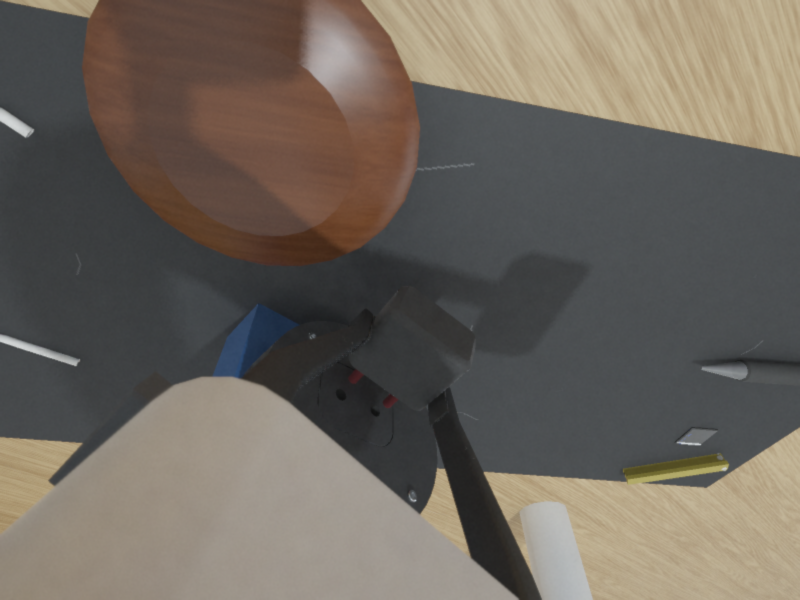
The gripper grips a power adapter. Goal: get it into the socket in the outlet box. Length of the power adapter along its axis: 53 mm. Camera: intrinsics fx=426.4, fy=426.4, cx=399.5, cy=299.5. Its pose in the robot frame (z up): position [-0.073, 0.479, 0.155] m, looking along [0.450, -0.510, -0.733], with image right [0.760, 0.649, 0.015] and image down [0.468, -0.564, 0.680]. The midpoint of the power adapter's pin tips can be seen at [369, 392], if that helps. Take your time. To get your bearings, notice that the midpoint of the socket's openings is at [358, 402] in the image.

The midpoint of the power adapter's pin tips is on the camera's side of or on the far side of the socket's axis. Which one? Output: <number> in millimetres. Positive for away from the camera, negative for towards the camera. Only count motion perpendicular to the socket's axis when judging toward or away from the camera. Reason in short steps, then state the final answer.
Leading end at [369, 392], socket at [358, 402]
Gap along the axis ≈ 2.9 mm
Pushed straight in, it lands at [365, 395]
Its miss has a component of 10.0 px away from the camera
Scale that way ≈ 1.52 px/mm
Offset = 10.0 / 1.52 = 6.6 mm
Answer: 6.6

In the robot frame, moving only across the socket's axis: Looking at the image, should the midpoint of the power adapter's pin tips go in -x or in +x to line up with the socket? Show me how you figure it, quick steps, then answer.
Move down in the image ≈ 1.1 mm, along [0.75, -0.02, 0.66]
Move away from the camera ≈ -6.6 mm, along [0.66, -0.02, -0.75]
x: 1.1 × 0.75 + -6.6 × 0.66 = -3.5 mm
Answer: -x

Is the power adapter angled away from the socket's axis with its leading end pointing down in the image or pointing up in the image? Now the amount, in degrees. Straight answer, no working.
7° down

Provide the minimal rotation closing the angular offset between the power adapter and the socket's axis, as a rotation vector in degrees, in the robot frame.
[1, 0, -9]

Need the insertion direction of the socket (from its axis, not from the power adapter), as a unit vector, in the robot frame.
[-0.03, -1.00, 0.00]

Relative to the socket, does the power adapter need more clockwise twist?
No.

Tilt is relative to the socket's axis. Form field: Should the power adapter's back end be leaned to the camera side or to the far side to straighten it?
The back end should be leaned 6° to the far side.

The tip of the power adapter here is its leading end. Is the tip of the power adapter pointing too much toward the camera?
No

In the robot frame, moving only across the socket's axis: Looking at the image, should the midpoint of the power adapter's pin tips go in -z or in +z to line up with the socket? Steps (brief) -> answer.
Move down in the image ≈ 1.1 mm, along [0.75, -0.02, 0.66]
Move away from the camera ≈ -6.6 mm, along [0.66, -0.02, -0.75]
z: 1.1 × 0.66 + -6.6 × -0.75 = 5.7 mm
Answer: +z

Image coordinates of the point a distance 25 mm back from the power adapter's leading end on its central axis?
[399, 361]

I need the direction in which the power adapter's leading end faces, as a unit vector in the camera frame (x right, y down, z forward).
[-0.55, 0.63, 0.56]

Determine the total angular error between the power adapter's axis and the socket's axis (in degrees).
9
